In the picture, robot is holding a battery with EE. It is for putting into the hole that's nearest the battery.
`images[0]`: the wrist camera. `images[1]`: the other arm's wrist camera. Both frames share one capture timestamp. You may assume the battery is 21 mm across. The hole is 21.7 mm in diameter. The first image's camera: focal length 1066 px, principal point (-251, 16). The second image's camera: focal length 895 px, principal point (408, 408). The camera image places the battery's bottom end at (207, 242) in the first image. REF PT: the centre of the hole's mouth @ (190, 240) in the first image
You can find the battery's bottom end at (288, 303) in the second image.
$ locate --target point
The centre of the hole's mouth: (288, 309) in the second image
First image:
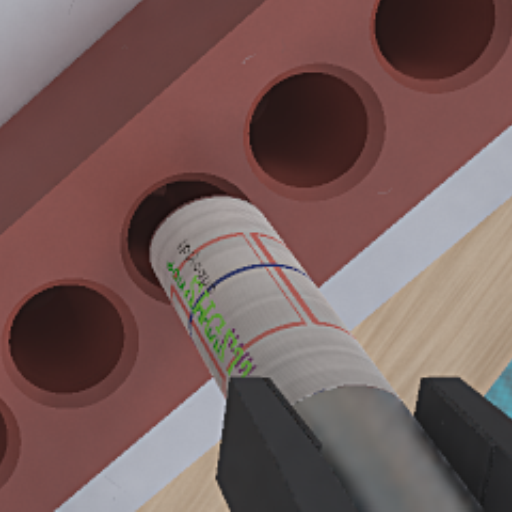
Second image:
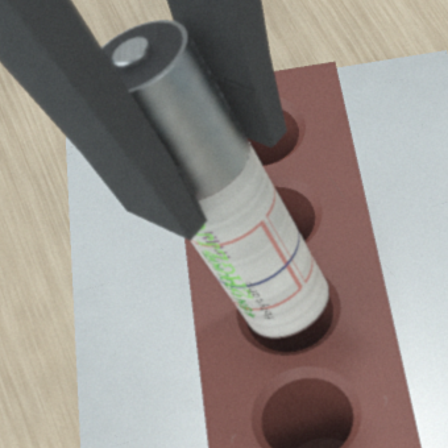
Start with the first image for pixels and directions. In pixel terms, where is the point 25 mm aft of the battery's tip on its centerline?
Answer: (272, 342)

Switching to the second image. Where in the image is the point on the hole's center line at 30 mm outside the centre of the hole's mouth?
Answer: (269, 236)

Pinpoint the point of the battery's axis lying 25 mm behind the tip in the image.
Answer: (243, 231)

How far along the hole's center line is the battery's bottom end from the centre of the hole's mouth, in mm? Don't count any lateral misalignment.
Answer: 5.1 mm

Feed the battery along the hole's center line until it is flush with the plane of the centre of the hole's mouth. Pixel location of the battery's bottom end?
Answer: (291, 314)

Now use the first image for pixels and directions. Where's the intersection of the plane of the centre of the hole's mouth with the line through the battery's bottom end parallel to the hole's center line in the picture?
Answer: (195, 232)

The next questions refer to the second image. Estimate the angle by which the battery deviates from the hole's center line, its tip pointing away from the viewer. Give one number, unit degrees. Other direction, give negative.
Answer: -13

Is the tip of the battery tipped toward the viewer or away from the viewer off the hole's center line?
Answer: Toward

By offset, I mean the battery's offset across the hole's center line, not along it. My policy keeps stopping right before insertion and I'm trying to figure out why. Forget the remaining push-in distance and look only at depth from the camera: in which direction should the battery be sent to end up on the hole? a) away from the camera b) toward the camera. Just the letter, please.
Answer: a

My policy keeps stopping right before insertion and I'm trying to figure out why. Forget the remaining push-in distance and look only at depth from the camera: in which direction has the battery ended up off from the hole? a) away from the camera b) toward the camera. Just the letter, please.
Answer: b
